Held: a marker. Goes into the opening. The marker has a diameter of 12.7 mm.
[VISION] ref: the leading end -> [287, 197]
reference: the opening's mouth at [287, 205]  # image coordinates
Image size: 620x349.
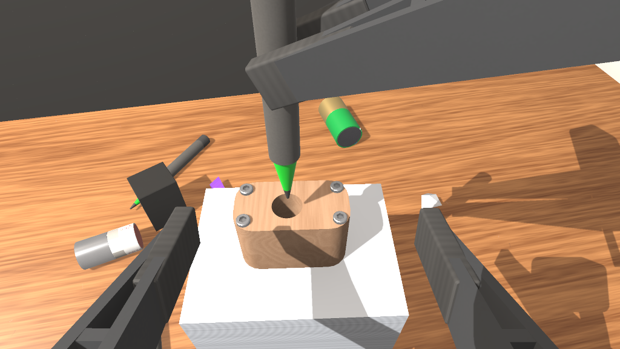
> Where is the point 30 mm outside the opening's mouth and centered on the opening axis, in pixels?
[283, 163]
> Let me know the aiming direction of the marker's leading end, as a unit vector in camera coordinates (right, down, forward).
[0.00, 0.67, 0.74]
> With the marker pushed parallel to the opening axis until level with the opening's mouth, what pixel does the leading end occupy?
[289, 213]
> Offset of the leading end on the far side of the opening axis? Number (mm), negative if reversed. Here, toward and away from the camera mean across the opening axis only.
-4.7
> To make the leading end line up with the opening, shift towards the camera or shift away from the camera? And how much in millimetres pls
4.7 mm away
